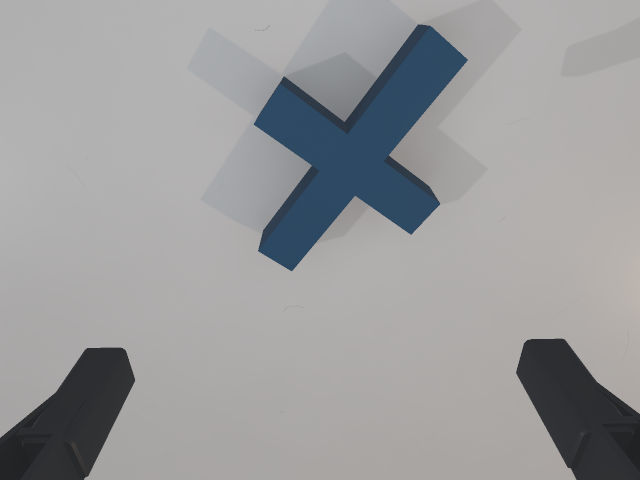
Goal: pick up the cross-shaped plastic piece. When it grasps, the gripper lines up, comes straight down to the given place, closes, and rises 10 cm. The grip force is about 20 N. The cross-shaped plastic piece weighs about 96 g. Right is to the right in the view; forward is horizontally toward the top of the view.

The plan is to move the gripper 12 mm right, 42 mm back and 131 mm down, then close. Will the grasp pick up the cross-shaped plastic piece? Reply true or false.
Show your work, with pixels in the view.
Open fingertips: (254, 250) and (427, 246)
Their height above the table: 5 mm
Way in: clear.
The fingers overlap it by 19 mm from their tips.
They only catch its edge, so the first finger pushes it aside.
Answer: false

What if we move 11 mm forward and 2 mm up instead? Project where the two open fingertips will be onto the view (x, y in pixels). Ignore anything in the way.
(118, 337) and (533, 329)

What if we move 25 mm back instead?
(150, 429) and (499, 423)

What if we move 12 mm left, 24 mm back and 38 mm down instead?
(154, 335) and (428, 329)

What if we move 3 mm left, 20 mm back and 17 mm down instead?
(157, 373) and (473, 367)
